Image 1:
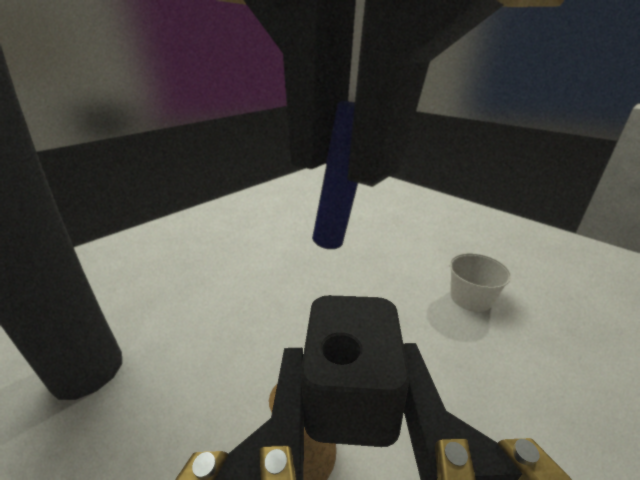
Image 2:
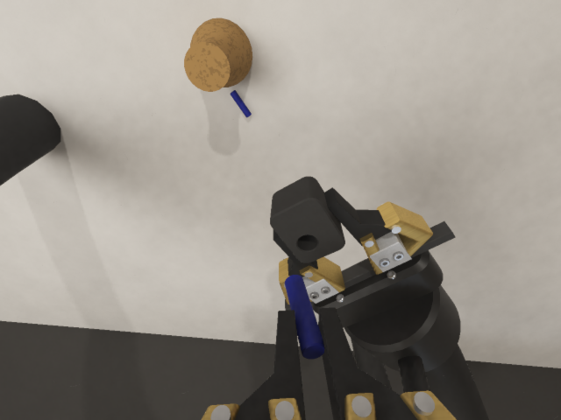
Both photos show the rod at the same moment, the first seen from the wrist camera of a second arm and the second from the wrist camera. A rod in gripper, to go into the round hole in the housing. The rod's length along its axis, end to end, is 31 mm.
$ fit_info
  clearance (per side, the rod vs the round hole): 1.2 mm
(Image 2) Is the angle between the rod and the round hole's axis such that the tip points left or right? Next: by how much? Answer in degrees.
left, 10.9 degrees
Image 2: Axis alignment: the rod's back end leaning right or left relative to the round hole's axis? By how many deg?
right, 10.9 degrees
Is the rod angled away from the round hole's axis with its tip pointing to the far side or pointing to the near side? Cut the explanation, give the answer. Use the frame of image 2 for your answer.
far side
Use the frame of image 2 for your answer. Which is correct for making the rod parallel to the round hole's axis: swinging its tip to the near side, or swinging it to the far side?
near side
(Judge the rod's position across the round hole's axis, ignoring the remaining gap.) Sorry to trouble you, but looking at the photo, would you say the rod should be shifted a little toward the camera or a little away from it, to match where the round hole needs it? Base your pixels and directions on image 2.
away
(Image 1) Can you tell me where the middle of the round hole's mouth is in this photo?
[341, 347]
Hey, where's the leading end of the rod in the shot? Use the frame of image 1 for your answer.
[327, 241]
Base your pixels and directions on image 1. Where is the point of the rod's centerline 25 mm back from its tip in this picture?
[350, 138]
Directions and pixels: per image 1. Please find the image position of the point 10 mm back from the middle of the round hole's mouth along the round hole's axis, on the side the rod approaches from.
[342, 318]
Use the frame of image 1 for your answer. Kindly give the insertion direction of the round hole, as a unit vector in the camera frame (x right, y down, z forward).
[0.01, 0.87, 0.48]
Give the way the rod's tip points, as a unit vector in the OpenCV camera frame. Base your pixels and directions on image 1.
[-0.17, 0.83, 0.53]
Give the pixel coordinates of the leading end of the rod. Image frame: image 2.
[293, 281]
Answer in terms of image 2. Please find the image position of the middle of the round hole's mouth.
[307, 243]
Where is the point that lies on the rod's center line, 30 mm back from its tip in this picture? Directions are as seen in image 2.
[313, 348]
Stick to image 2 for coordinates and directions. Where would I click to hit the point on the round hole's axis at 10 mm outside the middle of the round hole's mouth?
[308, 257]
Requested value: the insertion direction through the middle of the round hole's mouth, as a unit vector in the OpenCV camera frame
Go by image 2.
[0.03, -0.55, 0.84]
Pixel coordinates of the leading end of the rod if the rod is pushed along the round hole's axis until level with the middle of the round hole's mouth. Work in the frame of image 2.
[293, 237]
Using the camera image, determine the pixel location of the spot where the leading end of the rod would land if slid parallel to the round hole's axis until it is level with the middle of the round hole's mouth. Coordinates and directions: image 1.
[327, 328]
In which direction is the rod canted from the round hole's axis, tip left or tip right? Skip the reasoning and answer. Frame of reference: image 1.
left
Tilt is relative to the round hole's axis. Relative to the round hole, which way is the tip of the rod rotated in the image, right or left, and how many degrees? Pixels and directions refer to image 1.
Left, 10.9 degrees
